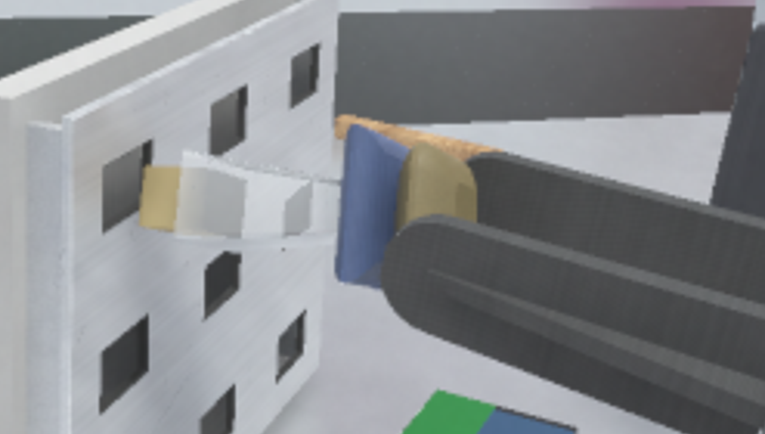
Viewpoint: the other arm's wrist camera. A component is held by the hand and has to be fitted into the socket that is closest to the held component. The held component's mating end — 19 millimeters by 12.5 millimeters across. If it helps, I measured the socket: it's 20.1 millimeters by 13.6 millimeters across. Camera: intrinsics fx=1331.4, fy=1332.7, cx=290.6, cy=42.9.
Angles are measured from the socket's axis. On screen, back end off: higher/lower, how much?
Higher, 7.1°
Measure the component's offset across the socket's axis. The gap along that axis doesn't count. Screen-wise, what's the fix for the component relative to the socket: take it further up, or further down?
Take it further up on the screen.
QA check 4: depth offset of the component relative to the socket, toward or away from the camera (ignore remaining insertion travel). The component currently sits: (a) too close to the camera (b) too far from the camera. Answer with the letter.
b
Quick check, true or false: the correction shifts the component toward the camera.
True
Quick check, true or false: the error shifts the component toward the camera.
False
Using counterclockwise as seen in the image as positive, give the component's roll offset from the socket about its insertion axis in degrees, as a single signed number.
-24.7
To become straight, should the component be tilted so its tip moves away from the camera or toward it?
It should be tilted so its tip moves toward the camera.
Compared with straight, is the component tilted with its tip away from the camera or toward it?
It's tilted with its tip away from the camera.
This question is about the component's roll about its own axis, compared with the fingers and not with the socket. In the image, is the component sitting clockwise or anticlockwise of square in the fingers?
clockwise
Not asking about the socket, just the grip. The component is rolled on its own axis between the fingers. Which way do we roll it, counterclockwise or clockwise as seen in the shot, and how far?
Counterclockwise, 24.7°
